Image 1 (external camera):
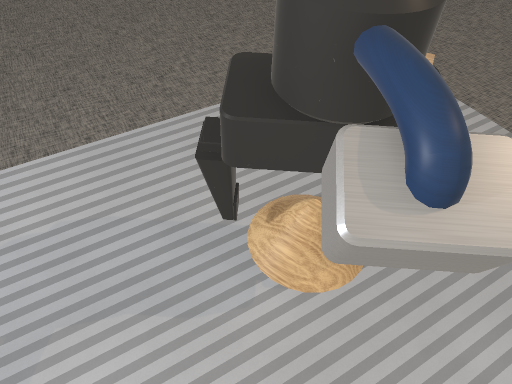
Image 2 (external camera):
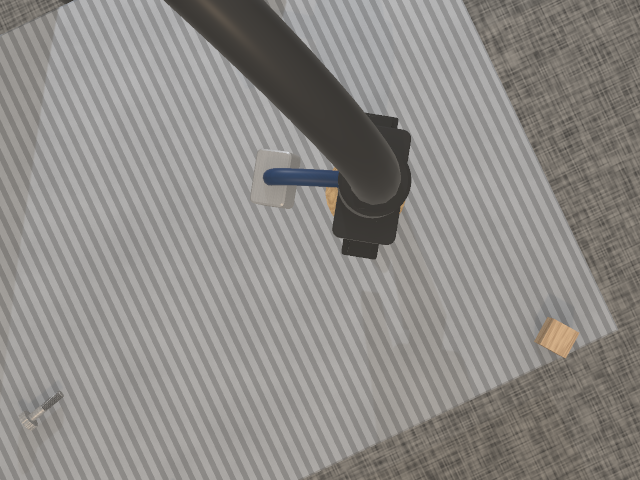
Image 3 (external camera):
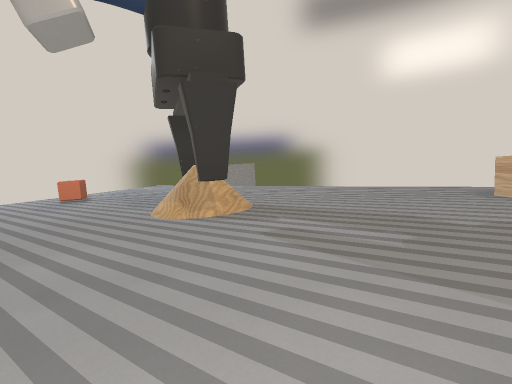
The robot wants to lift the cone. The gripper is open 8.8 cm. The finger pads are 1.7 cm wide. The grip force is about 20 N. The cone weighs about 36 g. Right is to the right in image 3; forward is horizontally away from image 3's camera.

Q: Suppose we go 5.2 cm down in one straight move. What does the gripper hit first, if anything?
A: The table
